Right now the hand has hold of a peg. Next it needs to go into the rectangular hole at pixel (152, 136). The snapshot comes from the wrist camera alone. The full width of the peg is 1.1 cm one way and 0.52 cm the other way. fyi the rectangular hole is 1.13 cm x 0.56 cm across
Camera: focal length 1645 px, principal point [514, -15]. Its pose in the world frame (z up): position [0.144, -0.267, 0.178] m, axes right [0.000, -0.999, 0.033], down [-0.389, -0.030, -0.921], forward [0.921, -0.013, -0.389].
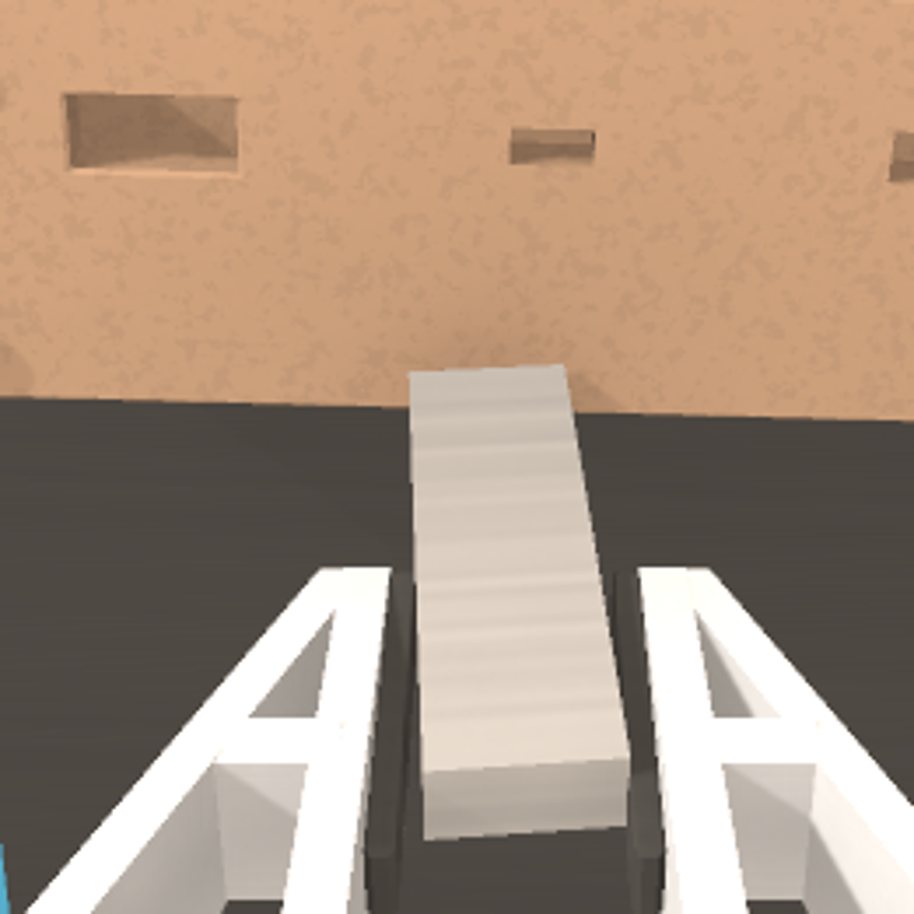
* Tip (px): [486, 397]
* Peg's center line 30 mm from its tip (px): [522, 755]
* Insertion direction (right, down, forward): [0.00, -0.39, 0.92]
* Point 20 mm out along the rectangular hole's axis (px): [78, 306]
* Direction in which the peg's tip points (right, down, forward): [-0.08, -0.43, 0.90]
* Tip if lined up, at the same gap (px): [149, 141]
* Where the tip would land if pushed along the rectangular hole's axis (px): [487, 391]
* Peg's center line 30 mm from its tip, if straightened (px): [478, 739]
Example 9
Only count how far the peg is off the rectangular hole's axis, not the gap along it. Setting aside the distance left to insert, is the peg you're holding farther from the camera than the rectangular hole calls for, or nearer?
Farther
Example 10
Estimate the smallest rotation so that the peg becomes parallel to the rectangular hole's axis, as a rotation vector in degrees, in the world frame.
[0, 2, -5]
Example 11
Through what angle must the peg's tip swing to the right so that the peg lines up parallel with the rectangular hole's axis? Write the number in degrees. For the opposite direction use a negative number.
5
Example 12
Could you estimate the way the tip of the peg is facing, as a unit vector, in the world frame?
[1.00, 0.08, 0.04]
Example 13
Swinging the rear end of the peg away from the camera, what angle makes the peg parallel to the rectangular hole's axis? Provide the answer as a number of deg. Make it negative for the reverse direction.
-1
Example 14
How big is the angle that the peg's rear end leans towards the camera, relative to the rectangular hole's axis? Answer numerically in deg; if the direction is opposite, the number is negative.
-1
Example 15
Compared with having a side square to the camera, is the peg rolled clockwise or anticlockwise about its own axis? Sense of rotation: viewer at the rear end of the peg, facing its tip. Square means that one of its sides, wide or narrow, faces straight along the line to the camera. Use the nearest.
Clockwise
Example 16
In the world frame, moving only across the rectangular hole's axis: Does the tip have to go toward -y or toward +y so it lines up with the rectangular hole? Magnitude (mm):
+y, 22.9 mm
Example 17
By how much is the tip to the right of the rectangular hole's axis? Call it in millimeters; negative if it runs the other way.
26.0
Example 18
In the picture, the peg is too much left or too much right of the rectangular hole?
Too much right
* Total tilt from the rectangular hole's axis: 5 degrees
